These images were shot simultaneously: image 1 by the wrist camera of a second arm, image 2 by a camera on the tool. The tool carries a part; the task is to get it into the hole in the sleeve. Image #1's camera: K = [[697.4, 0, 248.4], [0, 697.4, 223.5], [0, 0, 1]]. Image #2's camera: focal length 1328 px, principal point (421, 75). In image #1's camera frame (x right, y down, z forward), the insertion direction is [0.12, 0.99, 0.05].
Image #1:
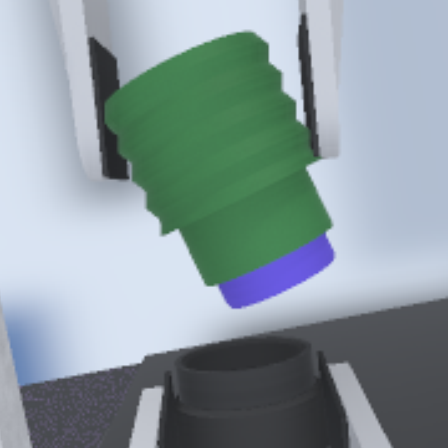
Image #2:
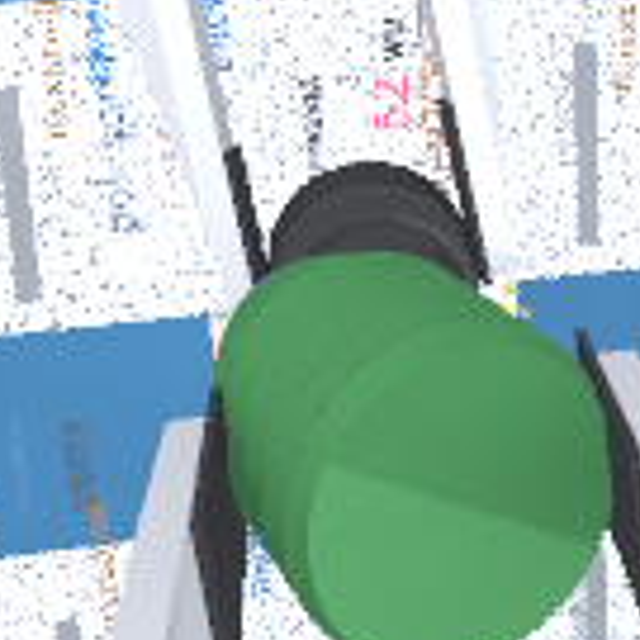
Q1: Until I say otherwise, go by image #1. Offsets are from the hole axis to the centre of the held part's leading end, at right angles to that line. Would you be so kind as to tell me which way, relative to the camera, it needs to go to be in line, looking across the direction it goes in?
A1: Away from the camera
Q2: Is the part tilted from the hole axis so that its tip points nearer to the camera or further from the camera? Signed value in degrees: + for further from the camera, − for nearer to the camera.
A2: 0
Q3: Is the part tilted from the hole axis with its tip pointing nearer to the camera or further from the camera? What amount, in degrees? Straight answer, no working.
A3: 0 deg
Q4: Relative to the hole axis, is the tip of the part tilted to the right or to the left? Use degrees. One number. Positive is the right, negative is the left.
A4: +19
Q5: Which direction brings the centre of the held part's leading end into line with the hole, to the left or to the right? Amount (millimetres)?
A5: left, 11 mm
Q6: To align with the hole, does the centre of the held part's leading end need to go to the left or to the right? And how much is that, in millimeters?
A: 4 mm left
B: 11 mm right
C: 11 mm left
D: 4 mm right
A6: C
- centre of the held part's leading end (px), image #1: (282, 282)
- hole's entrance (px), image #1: (243, 353)
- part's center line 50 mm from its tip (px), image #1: (187, 86)
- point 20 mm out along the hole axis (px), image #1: (232, 270)
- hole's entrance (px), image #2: (378, 309)
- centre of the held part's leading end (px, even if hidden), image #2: (307, 347)
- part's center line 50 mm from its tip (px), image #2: (456, 495)
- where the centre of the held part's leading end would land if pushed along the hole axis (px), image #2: (305, 304)
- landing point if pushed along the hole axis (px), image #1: (290, 350)
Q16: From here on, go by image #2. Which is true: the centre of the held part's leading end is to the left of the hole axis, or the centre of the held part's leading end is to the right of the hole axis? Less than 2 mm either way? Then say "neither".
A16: left
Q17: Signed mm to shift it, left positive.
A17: -11 mm
